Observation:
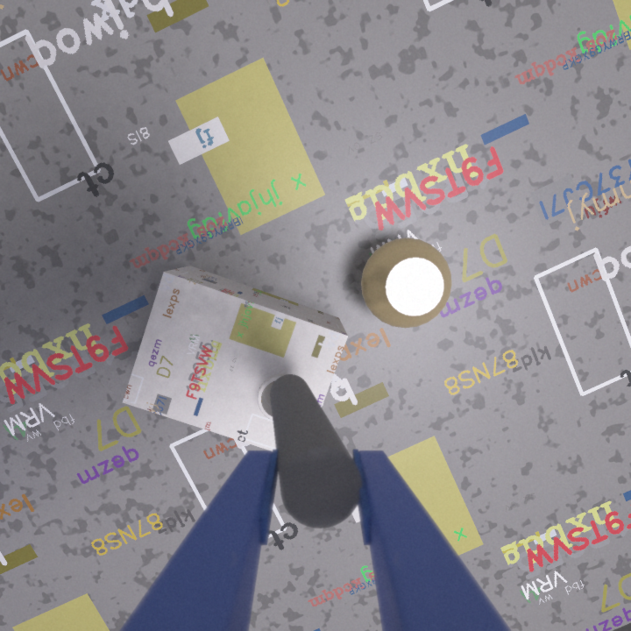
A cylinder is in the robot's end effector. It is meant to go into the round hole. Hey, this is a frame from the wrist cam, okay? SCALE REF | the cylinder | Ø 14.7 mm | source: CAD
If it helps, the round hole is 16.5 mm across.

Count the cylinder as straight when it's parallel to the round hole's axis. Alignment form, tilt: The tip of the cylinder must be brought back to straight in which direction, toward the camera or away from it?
The tip must be brought back 8° toward the camera.
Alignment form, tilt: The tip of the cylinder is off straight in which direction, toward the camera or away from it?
The tip is off straight by 8° away from the camera.
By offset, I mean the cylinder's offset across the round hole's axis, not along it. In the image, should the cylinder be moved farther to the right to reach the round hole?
No
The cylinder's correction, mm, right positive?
-3 mm
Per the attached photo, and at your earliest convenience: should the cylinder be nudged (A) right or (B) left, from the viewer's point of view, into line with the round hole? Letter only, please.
B
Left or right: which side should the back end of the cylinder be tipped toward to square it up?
Left
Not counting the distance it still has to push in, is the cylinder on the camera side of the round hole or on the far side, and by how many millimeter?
On the camera side, 9 mm.
